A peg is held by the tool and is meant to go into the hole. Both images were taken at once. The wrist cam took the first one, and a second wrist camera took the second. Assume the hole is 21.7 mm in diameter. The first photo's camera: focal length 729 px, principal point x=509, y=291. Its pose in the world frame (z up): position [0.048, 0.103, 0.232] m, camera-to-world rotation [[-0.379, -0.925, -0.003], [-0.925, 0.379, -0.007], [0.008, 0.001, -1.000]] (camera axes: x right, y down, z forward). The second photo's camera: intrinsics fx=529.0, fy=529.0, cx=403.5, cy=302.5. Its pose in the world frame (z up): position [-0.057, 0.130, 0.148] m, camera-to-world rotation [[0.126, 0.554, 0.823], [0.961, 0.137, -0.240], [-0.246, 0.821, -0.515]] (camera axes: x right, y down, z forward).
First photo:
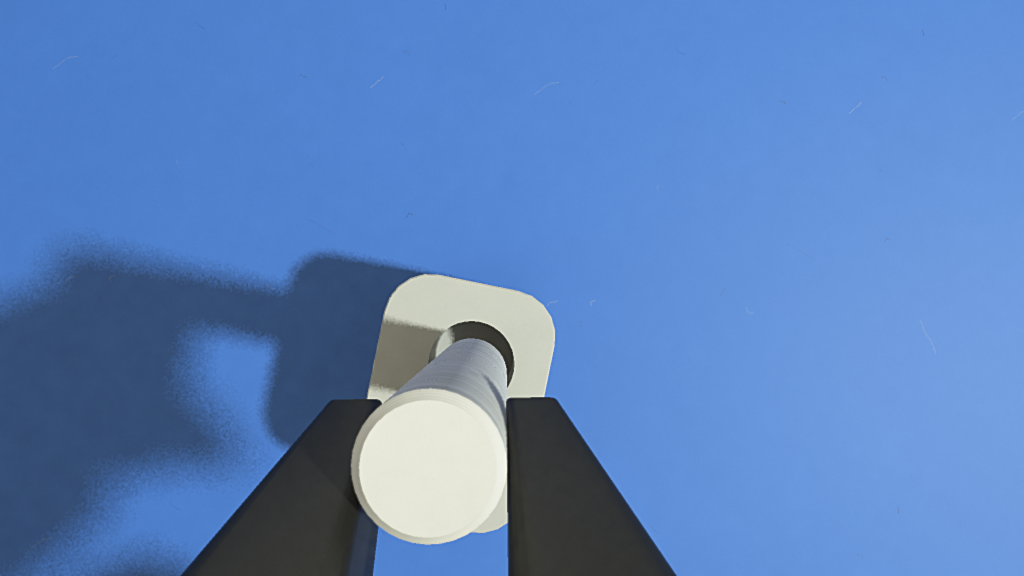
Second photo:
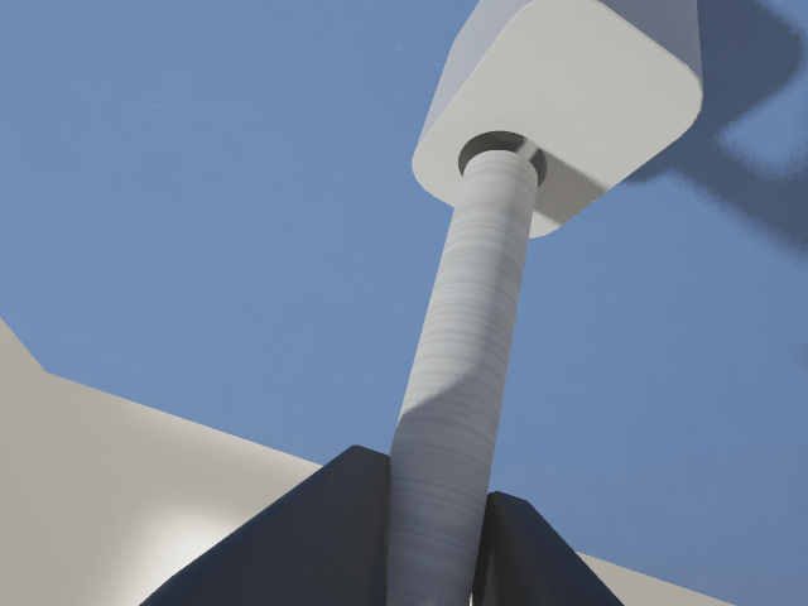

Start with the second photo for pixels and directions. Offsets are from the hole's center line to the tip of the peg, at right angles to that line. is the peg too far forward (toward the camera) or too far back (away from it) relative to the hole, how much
too far forward, 2 mm
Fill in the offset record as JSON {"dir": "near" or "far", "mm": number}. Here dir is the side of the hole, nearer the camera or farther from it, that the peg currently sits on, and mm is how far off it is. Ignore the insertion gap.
{"dir": "near", "mm": 2}
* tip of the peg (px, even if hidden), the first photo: x=471, y=373
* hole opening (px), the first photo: x=471, y=364
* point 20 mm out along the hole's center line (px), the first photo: x=467, y=373
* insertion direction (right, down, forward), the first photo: [-0.01, 0.00, 1.00]
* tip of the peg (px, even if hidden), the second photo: x=501, y=175
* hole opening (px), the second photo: x=501, y=167
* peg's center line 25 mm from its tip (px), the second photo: x=483, y=258
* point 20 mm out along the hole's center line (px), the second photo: x=488, y=228
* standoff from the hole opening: 5 mm
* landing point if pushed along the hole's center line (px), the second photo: x=504, y=161
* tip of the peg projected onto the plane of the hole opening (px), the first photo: x=472, y=371
